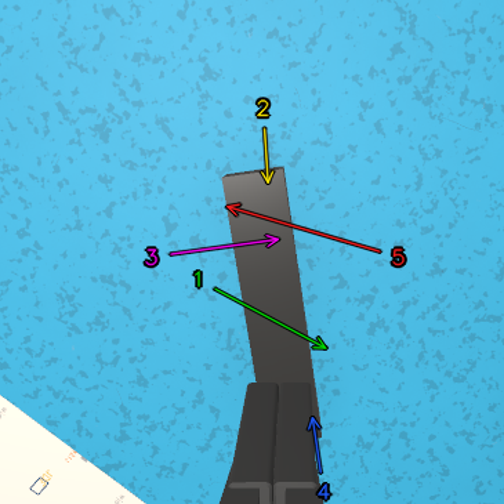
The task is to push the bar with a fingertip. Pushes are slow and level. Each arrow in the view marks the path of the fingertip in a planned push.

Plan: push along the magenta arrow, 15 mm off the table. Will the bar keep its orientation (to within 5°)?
No.
